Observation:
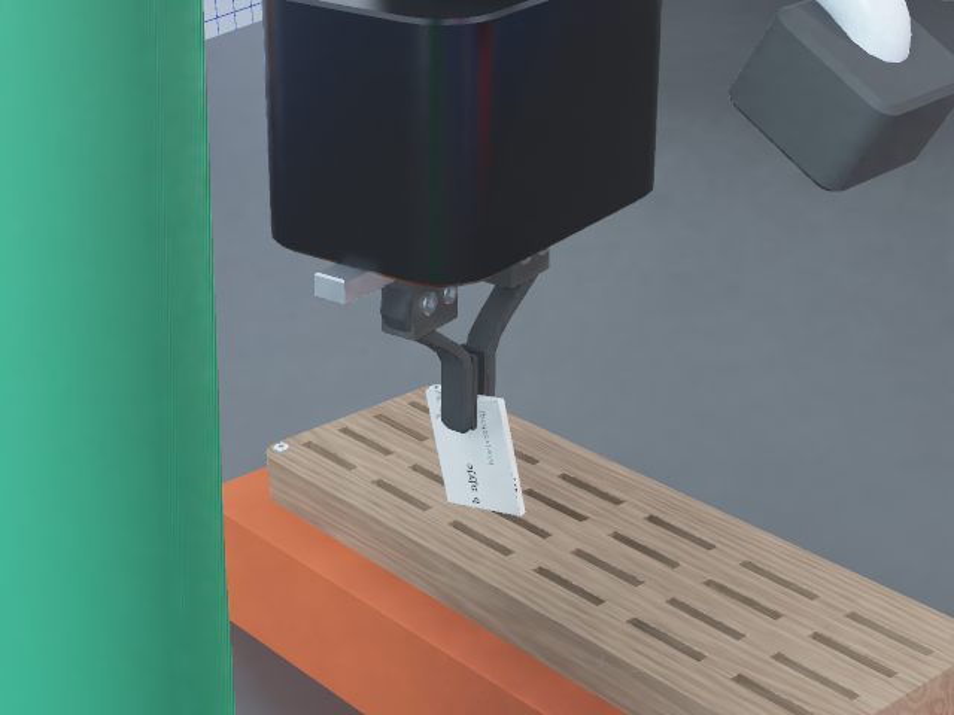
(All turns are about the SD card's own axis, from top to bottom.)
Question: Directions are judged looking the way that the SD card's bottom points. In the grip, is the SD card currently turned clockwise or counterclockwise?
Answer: Clockwise
